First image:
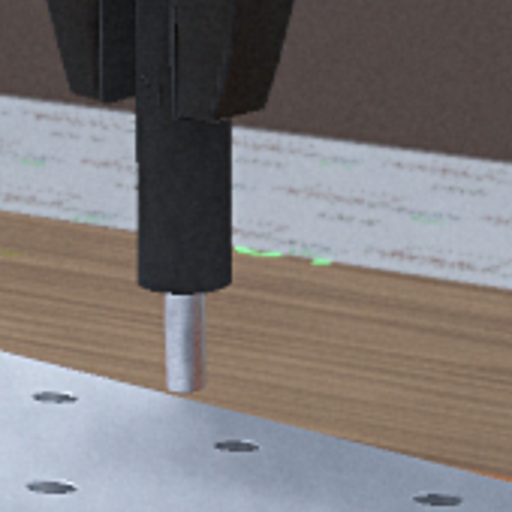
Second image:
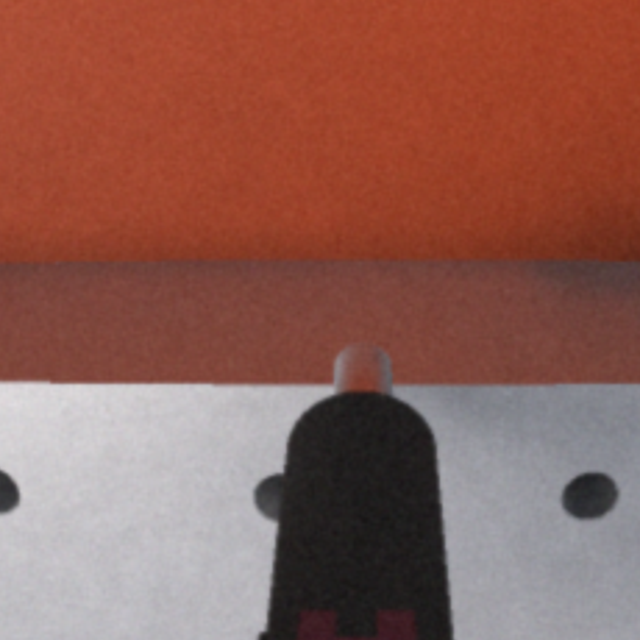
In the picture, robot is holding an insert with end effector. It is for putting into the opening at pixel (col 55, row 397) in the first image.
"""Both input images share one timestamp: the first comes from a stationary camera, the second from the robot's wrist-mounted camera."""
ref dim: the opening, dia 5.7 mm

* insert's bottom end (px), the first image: [185, 386]
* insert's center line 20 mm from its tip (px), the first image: [184, 236]
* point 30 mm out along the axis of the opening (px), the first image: [66, 164]
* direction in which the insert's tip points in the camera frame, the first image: [0.00, 0.99, 0.12]
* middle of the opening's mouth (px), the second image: [282, 499]
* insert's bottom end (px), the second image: [363, 366]
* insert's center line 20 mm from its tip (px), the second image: [361, 499]
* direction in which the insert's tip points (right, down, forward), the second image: [-0.04, -0.48, 0.87]
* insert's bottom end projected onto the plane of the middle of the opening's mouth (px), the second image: [363, 362]
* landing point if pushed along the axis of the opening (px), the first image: [185, 392]
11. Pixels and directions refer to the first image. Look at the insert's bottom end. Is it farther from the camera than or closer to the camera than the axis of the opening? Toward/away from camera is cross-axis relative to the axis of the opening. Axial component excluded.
farther
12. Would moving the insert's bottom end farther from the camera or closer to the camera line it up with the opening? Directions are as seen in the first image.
closer
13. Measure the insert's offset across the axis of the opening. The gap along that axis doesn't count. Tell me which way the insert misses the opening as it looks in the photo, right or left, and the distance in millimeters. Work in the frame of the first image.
Right, 16.7 millimeters
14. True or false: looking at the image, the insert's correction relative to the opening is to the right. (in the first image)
False
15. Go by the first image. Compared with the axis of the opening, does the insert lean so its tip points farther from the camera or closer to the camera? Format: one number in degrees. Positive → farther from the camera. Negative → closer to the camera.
5
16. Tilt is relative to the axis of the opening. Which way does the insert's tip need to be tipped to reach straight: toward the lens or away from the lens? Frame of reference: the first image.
Toward the lens, by 5°.
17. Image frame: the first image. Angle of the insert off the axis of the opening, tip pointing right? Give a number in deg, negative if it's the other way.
3
